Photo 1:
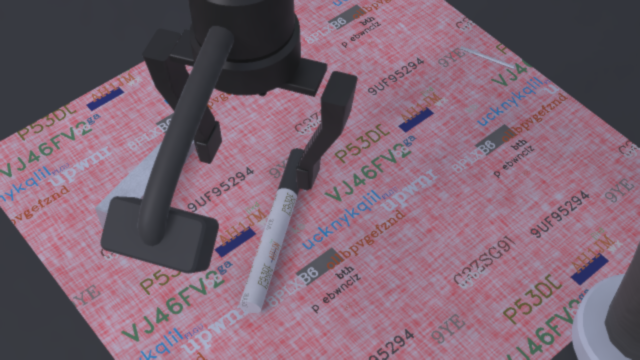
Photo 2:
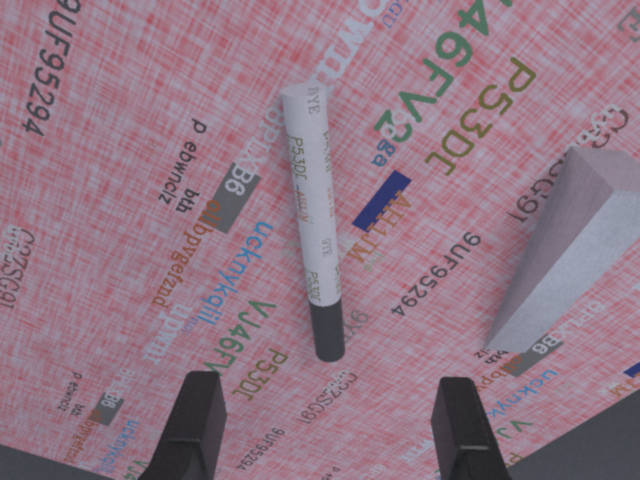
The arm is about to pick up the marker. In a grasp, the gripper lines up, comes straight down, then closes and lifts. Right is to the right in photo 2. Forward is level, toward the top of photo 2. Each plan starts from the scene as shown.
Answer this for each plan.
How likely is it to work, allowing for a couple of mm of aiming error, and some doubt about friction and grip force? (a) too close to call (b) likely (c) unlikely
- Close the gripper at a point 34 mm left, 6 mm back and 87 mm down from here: c
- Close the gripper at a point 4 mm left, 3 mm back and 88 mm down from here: b
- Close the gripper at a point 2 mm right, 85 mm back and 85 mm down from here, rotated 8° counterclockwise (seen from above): a
